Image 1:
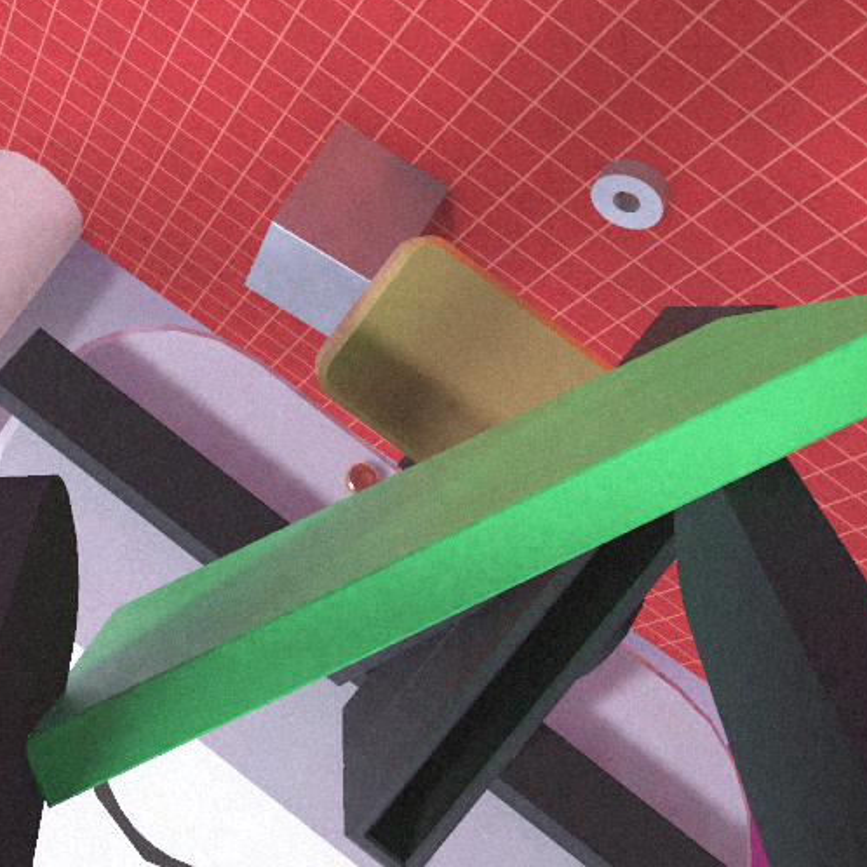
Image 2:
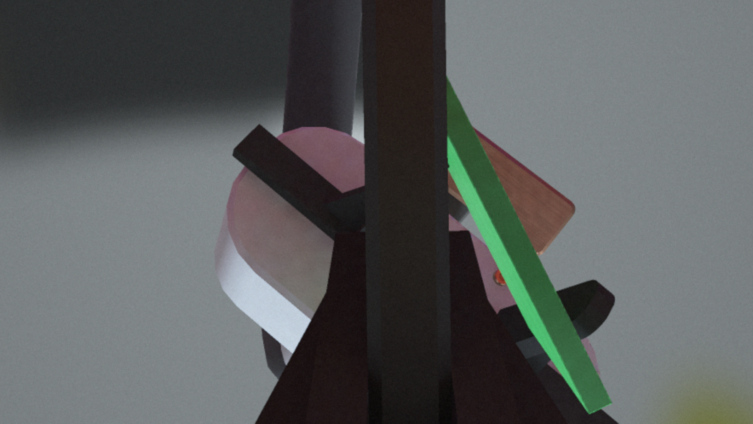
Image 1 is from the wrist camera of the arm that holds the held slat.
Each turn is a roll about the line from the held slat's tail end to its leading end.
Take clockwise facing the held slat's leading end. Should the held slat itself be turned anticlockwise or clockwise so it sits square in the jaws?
Anticlockwise
